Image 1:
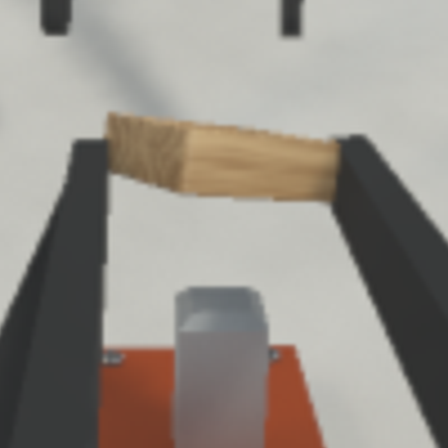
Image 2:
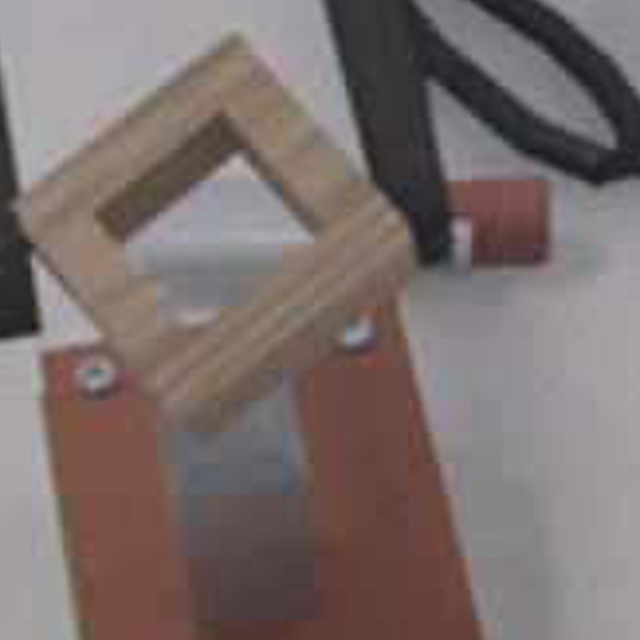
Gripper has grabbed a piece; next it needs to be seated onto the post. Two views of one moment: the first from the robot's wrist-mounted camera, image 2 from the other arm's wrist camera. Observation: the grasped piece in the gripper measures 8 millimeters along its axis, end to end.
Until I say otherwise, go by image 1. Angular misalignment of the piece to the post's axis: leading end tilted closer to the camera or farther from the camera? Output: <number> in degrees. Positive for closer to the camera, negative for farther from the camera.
15
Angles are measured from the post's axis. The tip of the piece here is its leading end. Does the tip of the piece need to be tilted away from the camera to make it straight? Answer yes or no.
yes
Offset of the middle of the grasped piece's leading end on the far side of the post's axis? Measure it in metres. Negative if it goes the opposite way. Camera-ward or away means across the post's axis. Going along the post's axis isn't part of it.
-0.003
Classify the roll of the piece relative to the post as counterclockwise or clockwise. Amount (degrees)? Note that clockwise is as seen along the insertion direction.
26° counterclockwise
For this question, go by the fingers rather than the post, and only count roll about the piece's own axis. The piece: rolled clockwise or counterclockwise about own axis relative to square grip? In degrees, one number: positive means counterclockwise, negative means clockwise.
27
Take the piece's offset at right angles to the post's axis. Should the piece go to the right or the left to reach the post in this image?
The right
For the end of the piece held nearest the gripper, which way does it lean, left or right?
right
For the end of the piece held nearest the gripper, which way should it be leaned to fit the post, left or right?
left
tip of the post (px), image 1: (221, 299)
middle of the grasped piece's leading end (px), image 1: (213, 187)
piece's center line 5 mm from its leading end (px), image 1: (218, 149)
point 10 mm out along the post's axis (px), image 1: (222, 233)
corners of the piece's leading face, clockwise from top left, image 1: (96, 168), (240, 180), (337, 203), (180, 195)
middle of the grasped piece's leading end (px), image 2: (224, 261)
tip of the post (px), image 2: (227, 420)
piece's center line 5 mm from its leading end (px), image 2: (213, 235)
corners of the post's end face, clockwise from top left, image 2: (174, 392), (265, 375), (281, 450), (189, 466)
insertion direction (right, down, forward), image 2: [0.03, 0.47, 0.88]
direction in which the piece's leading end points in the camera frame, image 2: [0.12, 0.21, 0.97]
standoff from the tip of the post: 0.018 m
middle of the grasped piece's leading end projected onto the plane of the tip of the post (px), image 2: (240, 393)
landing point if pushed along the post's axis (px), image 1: (210, 307)
